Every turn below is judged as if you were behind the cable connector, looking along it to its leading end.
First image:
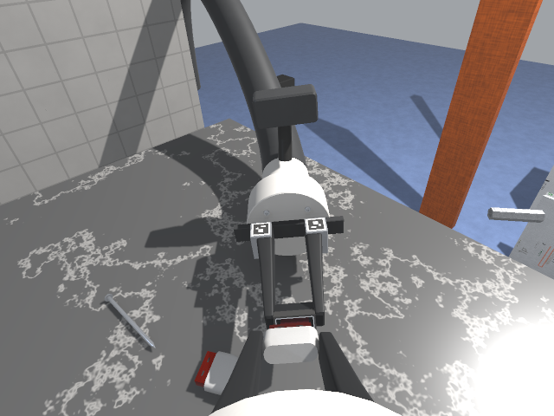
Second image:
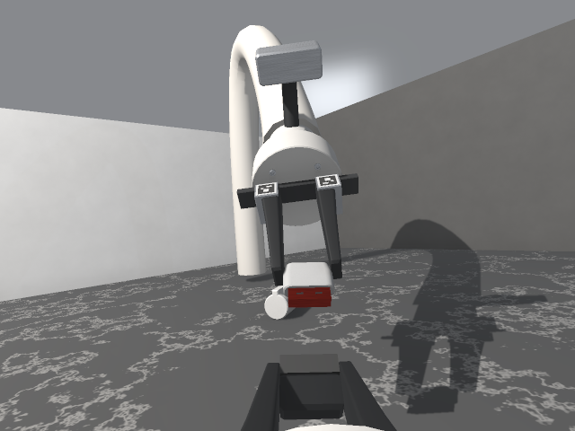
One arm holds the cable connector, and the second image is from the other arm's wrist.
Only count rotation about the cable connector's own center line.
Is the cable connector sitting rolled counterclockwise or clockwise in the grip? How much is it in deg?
6° counterclockwise

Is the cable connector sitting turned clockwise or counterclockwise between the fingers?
counterclockwise
